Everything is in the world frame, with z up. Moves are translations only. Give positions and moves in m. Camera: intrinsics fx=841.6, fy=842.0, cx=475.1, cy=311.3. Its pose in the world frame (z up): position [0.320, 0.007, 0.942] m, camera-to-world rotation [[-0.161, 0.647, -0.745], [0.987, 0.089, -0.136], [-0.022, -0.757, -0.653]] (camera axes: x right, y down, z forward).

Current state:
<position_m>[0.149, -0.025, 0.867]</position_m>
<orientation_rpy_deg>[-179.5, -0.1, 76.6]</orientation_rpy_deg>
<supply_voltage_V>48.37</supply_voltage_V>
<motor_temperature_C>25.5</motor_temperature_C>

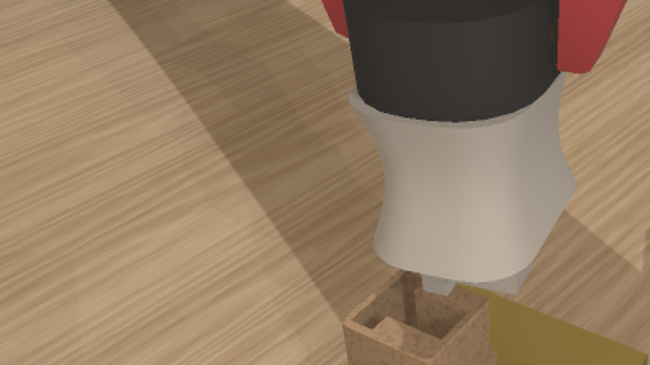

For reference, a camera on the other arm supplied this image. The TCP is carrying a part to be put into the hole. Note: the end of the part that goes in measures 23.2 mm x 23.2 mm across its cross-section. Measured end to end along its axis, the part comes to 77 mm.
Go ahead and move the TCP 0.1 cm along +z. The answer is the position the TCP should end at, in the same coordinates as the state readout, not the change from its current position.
[0.149, -0.025, 0.868]
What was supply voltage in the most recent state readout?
48.37 V
